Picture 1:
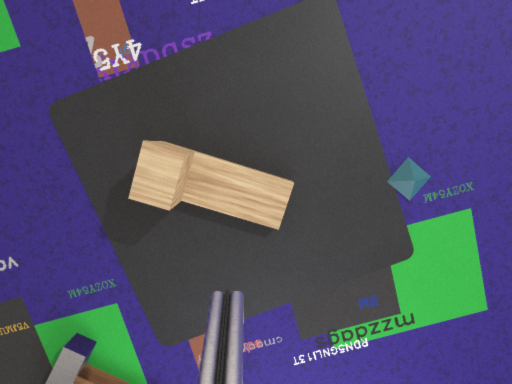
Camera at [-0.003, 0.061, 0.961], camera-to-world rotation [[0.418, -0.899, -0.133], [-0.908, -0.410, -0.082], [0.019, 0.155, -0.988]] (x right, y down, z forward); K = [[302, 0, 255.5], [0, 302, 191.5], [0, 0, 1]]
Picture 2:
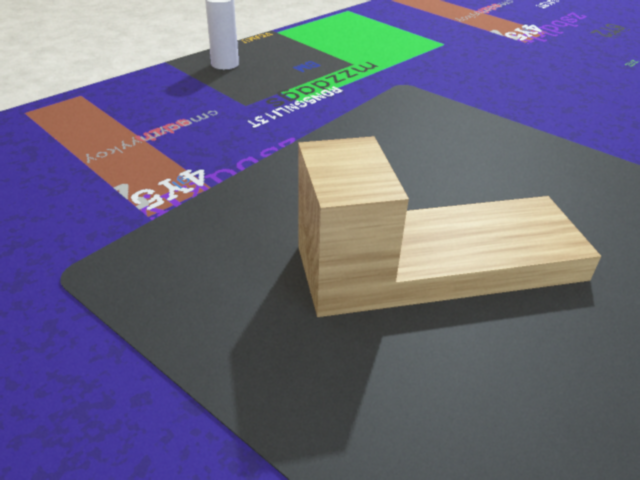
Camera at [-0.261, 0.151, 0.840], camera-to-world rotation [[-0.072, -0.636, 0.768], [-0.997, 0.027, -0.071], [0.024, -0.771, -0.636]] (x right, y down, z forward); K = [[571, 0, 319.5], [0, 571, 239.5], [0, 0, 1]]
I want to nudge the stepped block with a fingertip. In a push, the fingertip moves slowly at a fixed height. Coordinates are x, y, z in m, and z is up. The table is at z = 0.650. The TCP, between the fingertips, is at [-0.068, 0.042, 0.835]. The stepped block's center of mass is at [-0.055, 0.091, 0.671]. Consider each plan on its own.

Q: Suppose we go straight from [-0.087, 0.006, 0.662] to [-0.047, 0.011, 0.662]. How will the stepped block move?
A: It slides, and turns counterclockwise by about 15° (seen from above).

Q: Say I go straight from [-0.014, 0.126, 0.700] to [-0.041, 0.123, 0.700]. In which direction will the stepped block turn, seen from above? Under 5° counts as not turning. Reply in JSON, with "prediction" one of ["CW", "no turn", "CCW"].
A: {"prediction": "CCW"}

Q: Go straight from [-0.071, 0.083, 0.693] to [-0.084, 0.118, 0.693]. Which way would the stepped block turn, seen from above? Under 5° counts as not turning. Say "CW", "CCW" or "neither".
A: CW

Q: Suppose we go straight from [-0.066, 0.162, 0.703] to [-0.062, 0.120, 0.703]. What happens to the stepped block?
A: It slides along with almost no turn.

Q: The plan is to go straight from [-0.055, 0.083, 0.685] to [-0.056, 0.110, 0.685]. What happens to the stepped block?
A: It slides along with almost no turn.

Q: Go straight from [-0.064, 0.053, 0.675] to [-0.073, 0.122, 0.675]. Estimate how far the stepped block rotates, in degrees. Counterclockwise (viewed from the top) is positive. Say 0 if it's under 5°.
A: -14

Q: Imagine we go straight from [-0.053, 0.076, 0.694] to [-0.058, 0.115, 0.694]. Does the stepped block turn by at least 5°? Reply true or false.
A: false

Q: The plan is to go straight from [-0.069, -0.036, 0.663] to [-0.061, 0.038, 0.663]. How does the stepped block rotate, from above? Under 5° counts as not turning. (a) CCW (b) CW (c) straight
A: c

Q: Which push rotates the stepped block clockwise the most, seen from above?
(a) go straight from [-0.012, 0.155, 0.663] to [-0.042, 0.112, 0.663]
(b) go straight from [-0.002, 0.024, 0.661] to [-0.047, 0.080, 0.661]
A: (b)
